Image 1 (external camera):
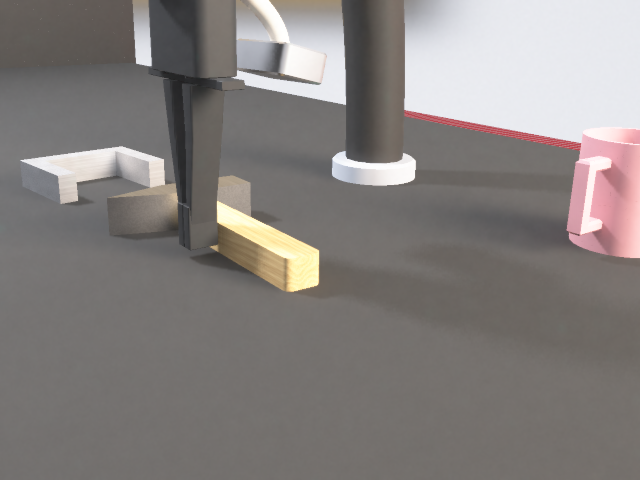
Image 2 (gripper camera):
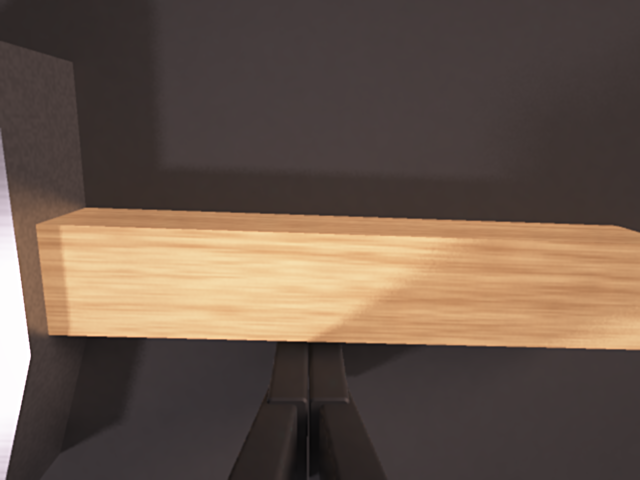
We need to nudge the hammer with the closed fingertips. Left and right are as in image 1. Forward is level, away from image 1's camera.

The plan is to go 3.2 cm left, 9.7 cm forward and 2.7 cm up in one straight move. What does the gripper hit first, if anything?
The hammer
